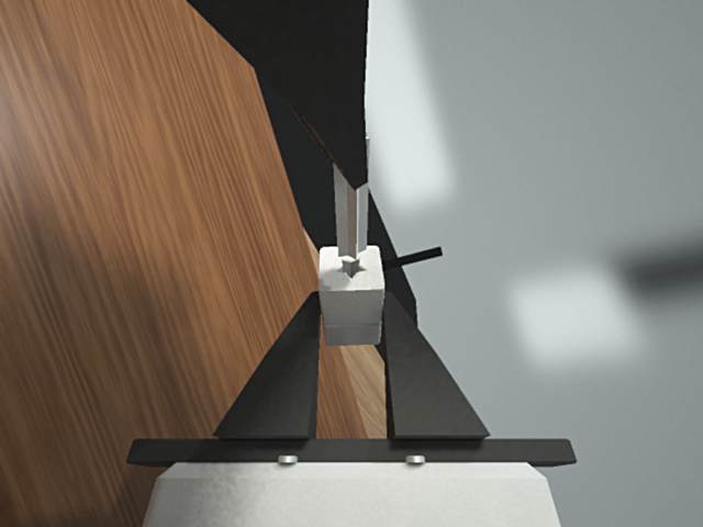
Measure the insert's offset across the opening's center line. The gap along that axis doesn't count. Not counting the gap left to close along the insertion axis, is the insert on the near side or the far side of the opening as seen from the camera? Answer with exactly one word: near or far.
near

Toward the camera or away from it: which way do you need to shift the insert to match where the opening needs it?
Away

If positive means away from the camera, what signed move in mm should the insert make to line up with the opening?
+1.6 mm

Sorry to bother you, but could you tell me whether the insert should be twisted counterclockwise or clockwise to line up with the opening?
Clockwise

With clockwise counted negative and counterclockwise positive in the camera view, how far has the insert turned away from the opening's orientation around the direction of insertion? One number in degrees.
+19°

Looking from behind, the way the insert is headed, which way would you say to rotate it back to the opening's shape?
Clockwise.
